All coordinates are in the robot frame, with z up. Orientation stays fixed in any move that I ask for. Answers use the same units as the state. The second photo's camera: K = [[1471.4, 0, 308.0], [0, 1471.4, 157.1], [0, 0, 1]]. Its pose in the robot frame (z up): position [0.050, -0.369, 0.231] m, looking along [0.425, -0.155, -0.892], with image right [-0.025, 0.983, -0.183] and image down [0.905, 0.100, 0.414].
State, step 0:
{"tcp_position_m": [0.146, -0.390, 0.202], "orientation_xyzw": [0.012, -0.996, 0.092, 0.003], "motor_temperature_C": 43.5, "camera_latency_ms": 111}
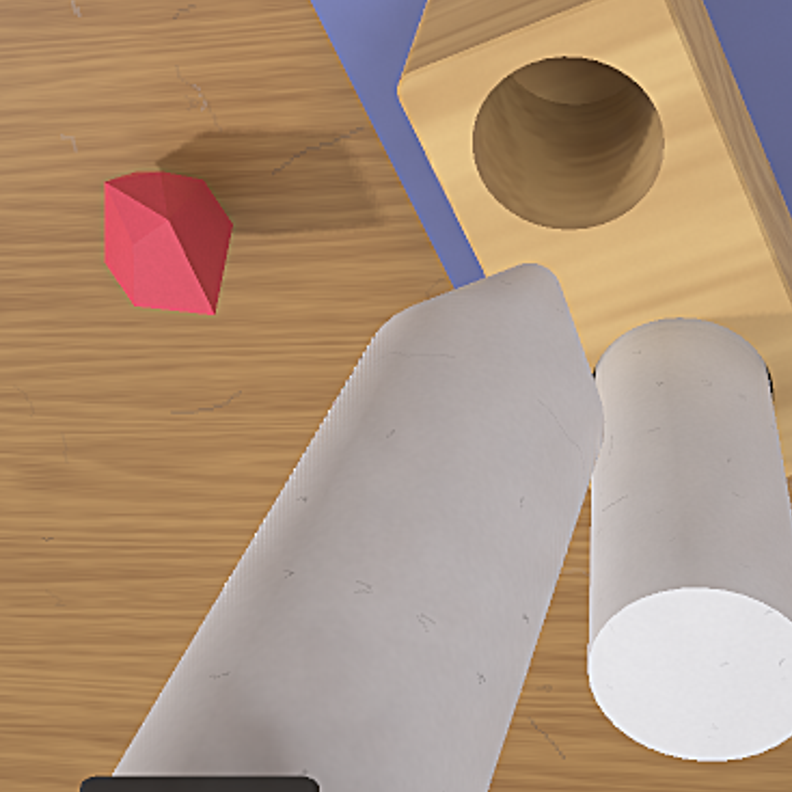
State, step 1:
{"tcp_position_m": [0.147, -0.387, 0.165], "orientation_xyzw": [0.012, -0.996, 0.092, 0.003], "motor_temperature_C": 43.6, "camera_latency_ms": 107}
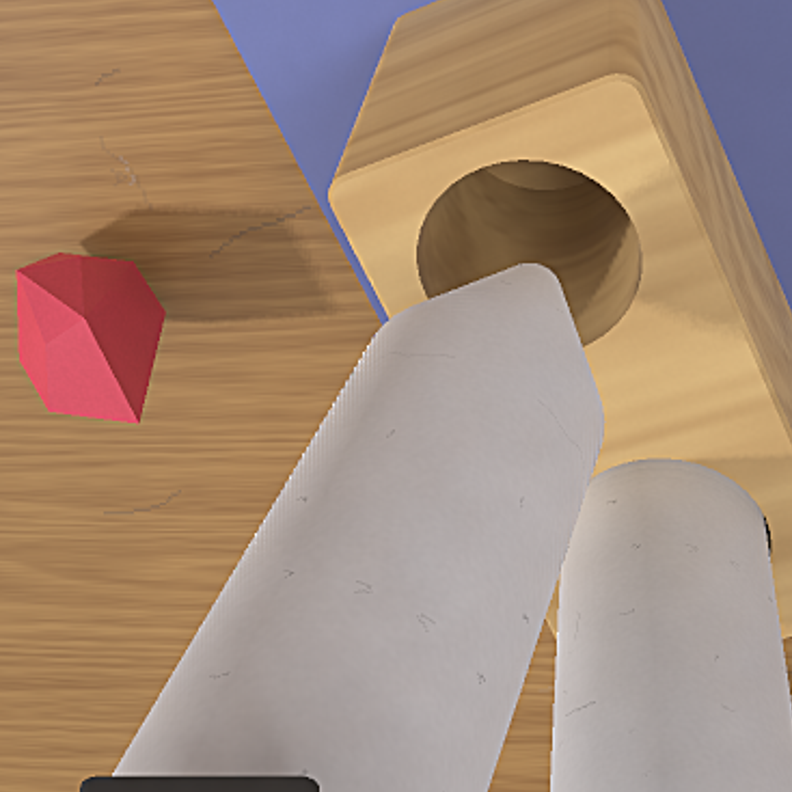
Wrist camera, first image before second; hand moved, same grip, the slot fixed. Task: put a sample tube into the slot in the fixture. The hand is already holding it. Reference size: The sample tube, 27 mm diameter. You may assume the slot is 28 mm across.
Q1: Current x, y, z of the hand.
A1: [0.147, -0.387, 0.165]

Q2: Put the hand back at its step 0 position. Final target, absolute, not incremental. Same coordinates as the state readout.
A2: [0.146, -0.390, 0.202]

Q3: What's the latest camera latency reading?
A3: 107 ms

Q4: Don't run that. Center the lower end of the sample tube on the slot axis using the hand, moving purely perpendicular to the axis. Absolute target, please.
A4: [0.147, -0.388, 0.165]

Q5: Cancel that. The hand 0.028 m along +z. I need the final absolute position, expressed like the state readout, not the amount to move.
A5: [0.147, -0.387, 0.193]
